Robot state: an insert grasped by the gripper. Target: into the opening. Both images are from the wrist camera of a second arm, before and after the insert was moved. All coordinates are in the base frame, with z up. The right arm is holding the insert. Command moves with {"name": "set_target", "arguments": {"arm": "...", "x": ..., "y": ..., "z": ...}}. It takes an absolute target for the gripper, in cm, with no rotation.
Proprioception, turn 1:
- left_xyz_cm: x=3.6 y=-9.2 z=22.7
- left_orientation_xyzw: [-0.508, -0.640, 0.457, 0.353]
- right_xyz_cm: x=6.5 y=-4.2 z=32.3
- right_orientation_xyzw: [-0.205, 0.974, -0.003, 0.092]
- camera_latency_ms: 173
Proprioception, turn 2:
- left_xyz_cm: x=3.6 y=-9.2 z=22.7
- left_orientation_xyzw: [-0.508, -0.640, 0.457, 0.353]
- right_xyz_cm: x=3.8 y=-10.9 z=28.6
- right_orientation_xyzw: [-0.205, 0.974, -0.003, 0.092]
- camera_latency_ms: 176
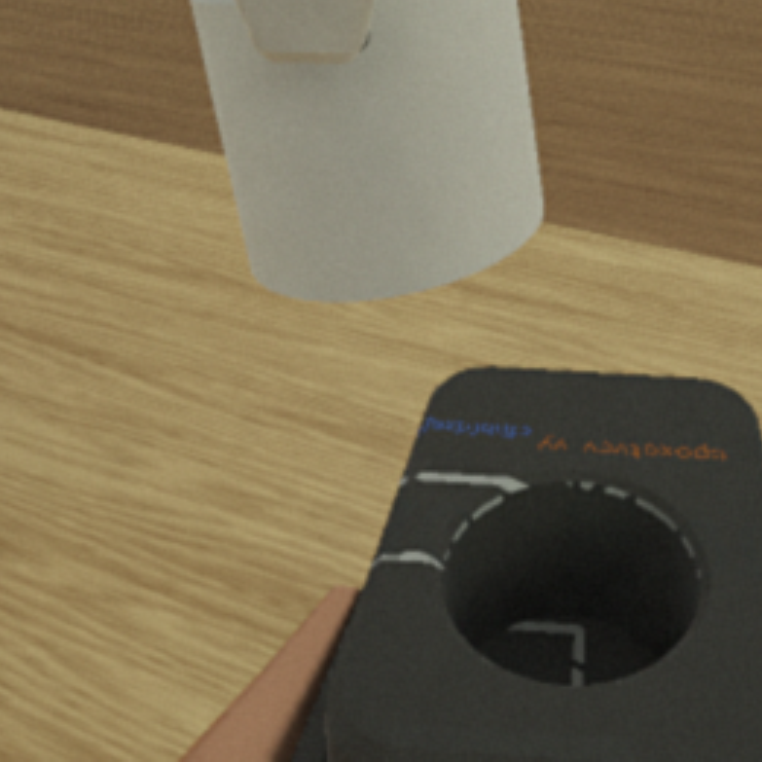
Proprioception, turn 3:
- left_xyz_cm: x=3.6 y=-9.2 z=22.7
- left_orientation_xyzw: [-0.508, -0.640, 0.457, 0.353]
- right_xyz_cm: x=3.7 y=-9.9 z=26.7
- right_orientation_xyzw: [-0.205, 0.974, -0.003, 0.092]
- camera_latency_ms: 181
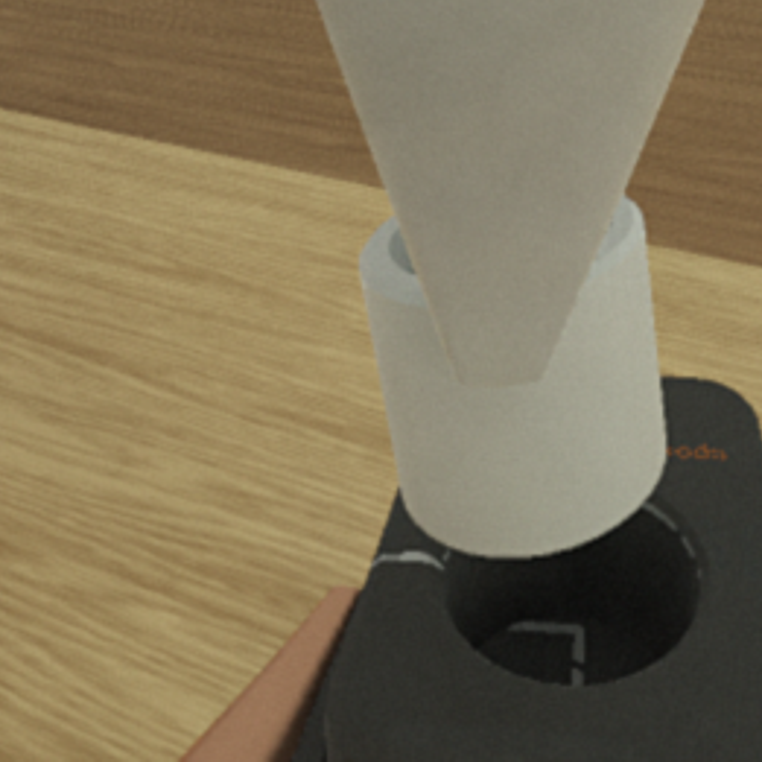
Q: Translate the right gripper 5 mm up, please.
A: {"name": "set_target", "arguments": {"arm": "right", "x": 3.7, "y": -9.9, "z": 27.2}}
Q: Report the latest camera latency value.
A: 181 ms
